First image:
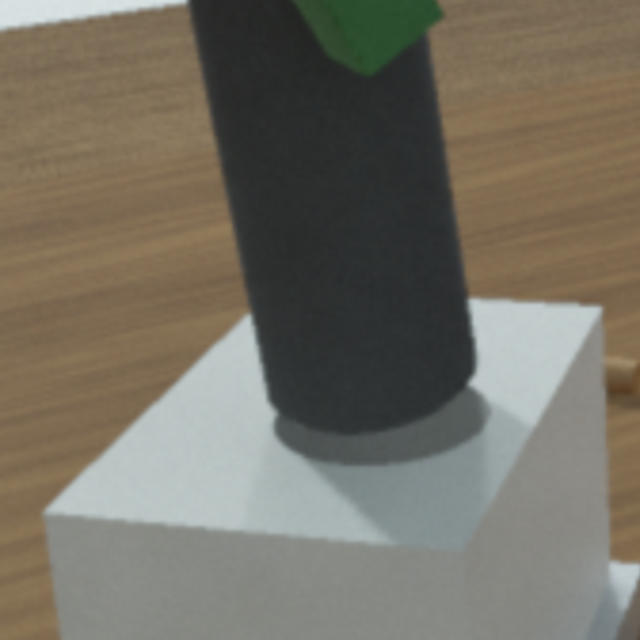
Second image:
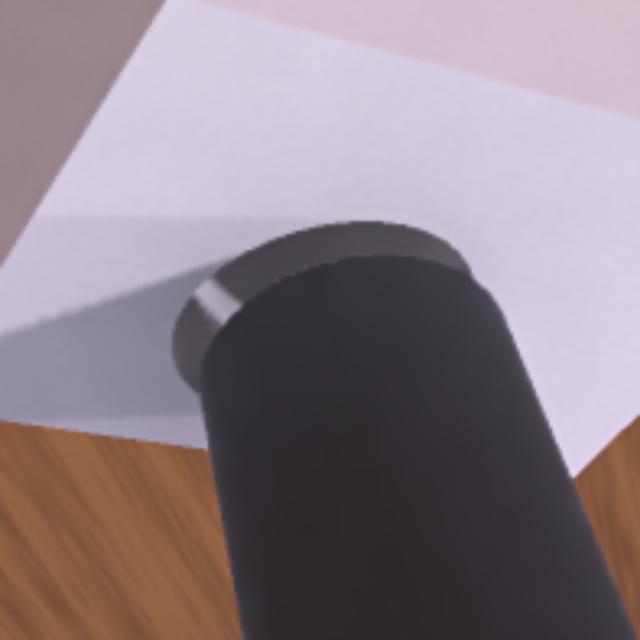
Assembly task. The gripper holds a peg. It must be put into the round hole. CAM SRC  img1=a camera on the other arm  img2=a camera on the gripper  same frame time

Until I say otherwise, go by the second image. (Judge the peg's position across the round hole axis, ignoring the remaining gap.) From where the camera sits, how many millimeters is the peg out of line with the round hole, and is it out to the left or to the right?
1 mm, to the right
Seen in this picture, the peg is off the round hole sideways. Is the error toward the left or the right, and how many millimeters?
Toward the right, 1 mm
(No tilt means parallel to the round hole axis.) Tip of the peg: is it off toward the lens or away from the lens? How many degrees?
Away from the lens, 6°
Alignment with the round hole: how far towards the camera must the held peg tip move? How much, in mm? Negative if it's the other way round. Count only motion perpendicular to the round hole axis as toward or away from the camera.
0
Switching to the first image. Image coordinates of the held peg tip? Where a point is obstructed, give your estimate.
(375, 388)
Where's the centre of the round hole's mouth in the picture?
(382, 416)
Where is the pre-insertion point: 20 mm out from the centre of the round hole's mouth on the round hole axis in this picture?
(369, 238)
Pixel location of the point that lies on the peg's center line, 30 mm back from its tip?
(328, 124)
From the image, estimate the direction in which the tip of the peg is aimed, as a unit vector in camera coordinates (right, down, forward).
[0.13, 0.93, 0.36]
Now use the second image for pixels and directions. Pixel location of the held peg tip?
(349, 351)
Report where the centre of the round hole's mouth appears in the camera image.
(324, 324)
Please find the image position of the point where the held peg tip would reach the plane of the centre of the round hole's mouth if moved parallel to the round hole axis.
(339, 319)
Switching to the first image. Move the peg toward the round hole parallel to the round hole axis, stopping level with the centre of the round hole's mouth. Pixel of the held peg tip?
(376, 412)
